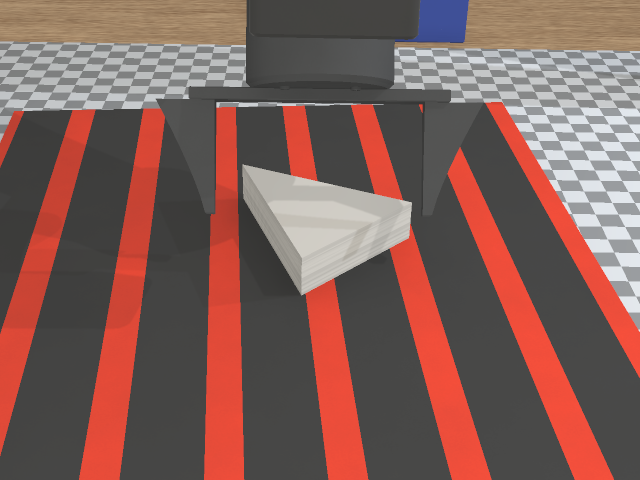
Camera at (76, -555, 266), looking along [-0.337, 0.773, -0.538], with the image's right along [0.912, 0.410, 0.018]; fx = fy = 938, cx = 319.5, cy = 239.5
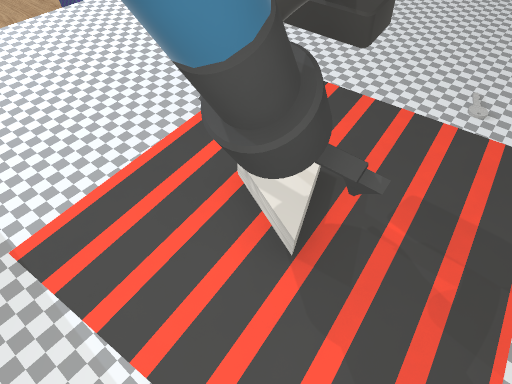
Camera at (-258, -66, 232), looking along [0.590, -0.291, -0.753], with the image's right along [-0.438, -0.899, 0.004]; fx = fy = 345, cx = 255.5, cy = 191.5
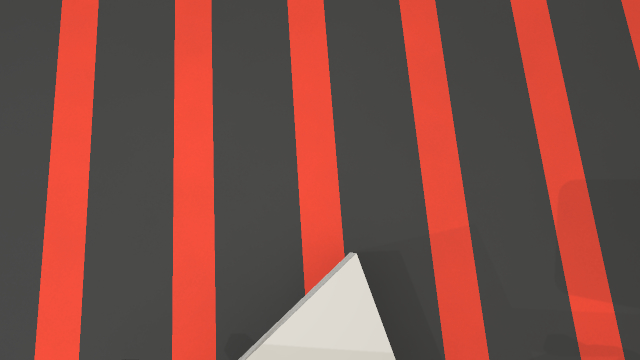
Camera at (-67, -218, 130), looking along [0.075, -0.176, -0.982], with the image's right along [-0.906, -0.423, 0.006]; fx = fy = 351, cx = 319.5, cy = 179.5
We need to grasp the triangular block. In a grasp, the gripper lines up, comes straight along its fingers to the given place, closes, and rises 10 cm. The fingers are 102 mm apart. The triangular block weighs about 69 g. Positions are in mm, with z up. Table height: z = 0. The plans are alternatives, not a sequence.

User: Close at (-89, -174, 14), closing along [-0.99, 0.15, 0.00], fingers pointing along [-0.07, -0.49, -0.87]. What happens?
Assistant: A finger hits the triangular block on the way in.

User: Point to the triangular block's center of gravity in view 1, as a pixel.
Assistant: (317, 223)

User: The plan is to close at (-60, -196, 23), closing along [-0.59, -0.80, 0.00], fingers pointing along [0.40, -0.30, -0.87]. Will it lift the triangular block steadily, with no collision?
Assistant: No.
